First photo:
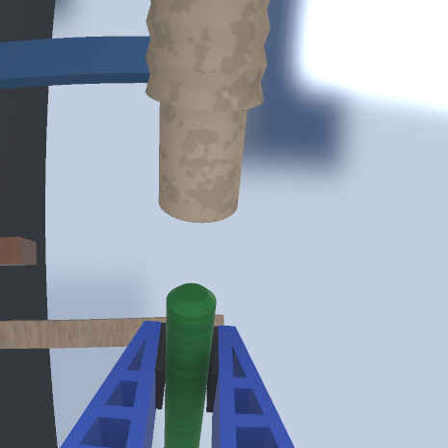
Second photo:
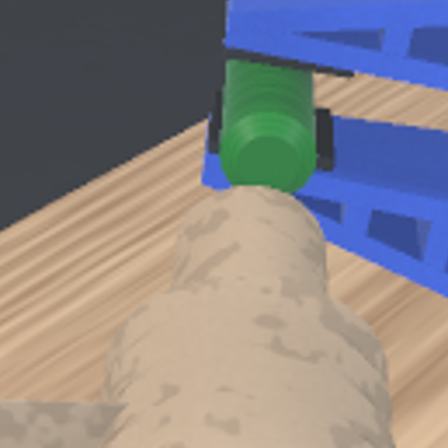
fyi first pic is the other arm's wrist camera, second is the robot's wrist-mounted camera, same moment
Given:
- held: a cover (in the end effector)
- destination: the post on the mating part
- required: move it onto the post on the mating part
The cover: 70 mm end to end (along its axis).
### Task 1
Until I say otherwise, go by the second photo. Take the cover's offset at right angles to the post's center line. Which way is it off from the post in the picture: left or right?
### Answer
Left
